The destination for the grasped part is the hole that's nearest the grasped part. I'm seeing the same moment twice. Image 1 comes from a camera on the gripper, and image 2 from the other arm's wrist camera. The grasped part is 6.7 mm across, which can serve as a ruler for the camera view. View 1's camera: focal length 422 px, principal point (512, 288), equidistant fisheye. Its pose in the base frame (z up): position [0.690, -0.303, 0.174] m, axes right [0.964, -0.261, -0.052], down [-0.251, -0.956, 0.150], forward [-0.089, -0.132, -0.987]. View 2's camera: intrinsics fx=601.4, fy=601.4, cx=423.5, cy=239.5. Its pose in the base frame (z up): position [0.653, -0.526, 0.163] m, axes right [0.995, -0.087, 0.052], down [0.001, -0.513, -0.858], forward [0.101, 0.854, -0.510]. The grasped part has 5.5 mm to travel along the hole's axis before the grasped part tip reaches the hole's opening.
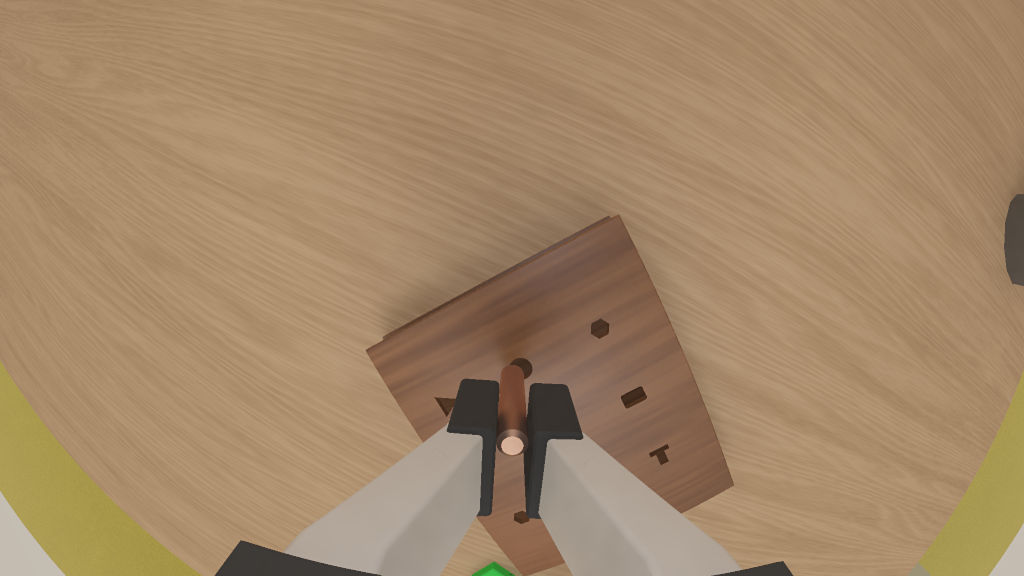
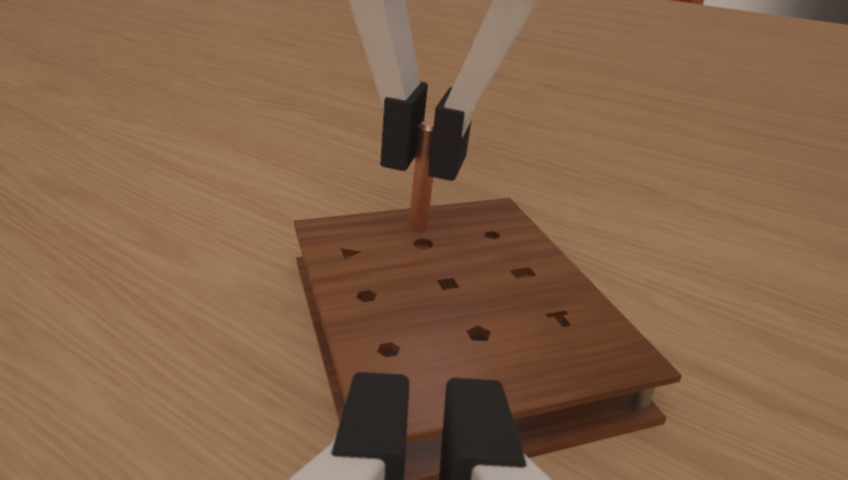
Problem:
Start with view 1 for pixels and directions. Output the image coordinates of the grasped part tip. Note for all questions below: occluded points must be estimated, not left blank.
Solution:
(512, 374)

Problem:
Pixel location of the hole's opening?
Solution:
(520, 368)

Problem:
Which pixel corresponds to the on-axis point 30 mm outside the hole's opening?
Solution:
(516, 411)

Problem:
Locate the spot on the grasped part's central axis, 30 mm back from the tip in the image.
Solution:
(512, 423)

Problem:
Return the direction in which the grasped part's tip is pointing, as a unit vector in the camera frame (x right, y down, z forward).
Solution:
[0.00, -0.18, 0.98]

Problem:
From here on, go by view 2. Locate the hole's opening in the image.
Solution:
(423, 243)

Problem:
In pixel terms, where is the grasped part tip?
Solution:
(417, 229)

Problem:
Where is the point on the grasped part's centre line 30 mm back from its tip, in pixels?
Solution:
(426, 151)

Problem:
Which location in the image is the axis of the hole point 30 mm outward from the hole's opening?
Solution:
(427, 166)

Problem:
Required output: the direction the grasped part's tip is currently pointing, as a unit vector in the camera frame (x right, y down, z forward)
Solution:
[-0.10, 0.83, 0.54]

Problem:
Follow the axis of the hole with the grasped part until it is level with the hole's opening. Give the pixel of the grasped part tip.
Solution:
(416, 242)

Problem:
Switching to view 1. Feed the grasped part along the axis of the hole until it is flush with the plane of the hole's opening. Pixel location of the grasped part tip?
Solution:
(513, 367)

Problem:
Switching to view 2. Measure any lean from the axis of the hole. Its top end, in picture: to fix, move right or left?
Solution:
left

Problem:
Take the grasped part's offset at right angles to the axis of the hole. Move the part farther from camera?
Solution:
No

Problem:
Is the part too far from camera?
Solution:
Yes

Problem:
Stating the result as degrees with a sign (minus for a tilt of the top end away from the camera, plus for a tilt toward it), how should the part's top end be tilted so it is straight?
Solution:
-2°

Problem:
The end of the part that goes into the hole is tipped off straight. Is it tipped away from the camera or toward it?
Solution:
away

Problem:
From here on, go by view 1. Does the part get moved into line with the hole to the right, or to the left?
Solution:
right

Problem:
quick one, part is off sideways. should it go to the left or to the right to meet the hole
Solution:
to the right
